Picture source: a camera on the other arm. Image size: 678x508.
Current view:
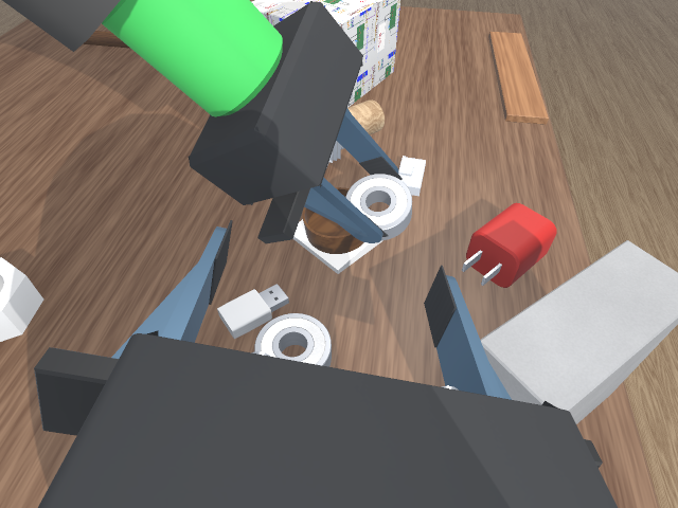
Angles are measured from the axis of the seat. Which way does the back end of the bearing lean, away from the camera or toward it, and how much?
Toward the camera, 10 degrees.
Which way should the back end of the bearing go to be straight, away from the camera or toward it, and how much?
Away from the camera, 10 degrees.
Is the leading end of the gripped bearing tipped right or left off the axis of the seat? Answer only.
right
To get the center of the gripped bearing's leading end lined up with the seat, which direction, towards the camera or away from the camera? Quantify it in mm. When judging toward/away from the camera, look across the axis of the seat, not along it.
7.4 mm away
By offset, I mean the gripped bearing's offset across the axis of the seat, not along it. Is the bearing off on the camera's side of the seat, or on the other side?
the camera's side
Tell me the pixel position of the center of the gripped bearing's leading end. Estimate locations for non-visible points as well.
[379, 212]
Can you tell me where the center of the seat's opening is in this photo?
[336, 211]
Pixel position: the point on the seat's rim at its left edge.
[304, 214]
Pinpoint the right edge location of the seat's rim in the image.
[367, 208]
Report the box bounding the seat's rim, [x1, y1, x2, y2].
[304, 189, 367, 236]
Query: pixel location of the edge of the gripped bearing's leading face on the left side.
[347, 215]
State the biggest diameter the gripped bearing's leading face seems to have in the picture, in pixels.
65
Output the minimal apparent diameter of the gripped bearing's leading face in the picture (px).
55
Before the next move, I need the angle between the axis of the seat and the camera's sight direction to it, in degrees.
43
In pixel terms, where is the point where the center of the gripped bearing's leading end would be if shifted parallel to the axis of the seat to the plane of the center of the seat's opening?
[379, 217]
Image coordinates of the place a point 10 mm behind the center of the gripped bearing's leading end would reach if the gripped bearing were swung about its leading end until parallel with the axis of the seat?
[378, 199]
